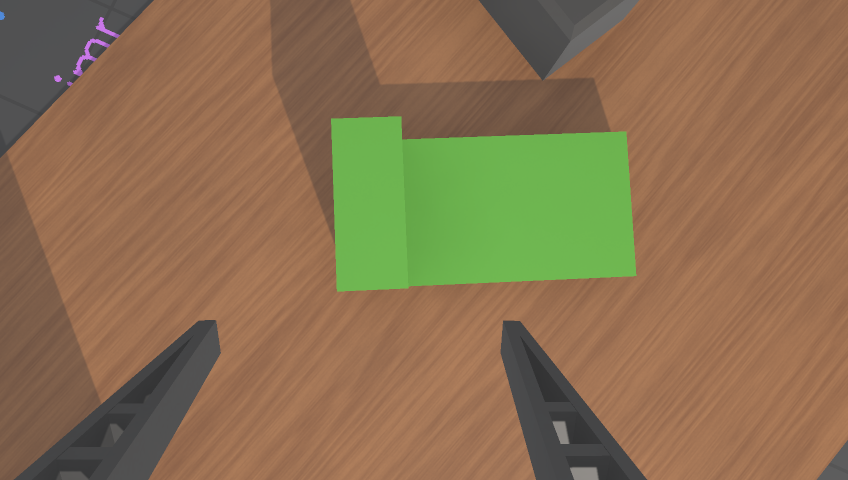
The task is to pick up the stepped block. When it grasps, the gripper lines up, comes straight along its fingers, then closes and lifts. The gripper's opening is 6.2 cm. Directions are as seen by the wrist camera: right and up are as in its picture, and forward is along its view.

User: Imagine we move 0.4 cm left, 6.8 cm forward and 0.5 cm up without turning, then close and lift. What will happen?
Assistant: It's held firmly, and lifts cleanly.

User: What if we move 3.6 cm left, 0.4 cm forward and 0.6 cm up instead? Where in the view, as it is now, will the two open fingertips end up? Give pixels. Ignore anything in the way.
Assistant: (64, 305) and (339, 305)

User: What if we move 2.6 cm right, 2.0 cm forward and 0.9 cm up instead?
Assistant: (350, 287) and (591, 288)
